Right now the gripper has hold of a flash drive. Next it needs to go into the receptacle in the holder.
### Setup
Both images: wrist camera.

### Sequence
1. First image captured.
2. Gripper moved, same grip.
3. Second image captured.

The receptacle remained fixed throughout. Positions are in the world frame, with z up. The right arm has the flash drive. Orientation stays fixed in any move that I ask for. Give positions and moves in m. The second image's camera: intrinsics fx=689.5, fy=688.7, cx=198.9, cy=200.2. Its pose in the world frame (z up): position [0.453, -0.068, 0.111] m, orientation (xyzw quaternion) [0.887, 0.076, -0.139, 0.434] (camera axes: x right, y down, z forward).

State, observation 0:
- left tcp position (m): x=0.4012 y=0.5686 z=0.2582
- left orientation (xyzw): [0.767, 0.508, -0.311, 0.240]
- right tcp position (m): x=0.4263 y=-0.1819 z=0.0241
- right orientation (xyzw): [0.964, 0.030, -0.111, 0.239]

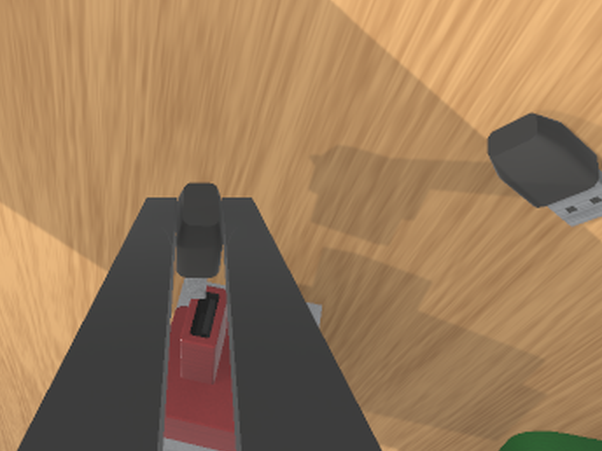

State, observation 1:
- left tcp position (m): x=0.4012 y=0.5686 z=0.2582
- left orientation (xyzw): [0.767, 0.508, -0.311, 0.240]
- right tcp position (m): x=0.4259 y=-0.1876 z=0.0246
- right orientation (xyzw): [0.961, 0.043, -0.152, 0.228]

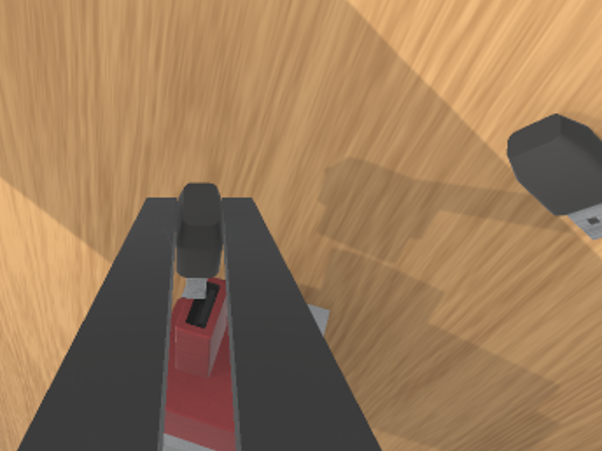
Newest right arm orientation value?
[0.961, 0.043, -0.152, 0.228]

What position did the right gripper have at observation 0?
x=0.4263 y=-0.1819 z=0.0241

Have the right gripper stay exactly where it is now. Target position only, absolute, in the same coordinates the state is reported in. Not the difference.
x=0.4259 y=-0.1876 z=0.0246
